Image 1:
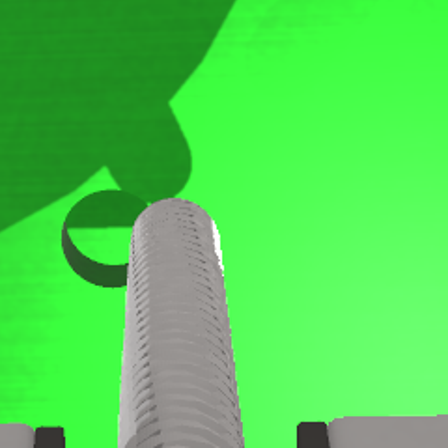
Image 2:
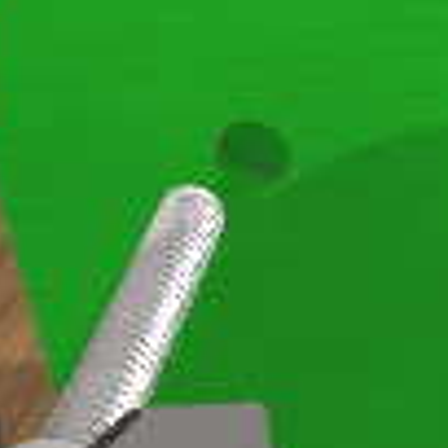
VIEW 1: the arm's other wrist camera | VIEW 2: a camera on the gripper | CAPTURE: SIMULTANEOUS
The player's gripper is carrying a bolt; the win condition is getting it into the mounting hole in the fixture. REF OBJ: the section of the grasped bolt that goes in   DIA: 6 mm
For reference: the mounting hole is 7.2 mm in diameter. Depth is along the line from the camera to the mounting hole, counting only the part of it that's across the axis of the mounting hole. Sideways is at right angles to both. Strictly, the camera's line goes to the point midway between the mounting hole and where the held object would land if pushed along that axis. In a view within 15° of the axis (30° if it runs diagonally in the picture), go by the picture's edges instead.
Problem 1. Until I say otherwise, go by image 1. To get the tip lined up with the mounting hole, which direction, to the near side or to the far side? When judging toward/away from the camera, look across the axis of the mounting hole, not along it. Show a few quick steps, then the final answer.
Image 1: tip at (174, 239), mounting hole at (111, 238)
Image 2: tip at (194, 212), mounting hole at (252, 155)
Let g be the gap along the axis, d the offset away from image 1's camera, and s the offset to the right in image 1
s ≈ 4.3 mm
In image 1 it looks -0.4 mm out along the axis: 0.32 g + 0.95 d - 0.06 s = -0.4
In image 2 it looks 6.9 mm out along the axis: 0.5 g - 0.77 d + 0.39 s = 6.9
Solving: g = 6.7 mm, d = -2.4 mm
Answer: far side
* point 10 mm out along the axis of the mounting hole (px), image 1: (106, 289)
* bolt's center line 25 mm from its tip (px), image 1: (179, 402)
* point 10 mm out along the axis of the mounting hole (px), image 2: (229, 207)
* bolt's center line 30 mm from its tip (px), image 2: (100, 410)
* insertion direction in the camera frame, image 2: [0.06, -0.50, 0.86]
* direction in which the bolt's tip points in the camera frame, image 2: [0.06, -0.50, 0.86]
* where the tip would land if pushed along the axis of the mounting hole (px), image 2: (210, 178)
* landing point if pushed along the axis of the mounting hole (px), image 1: (173, 208)
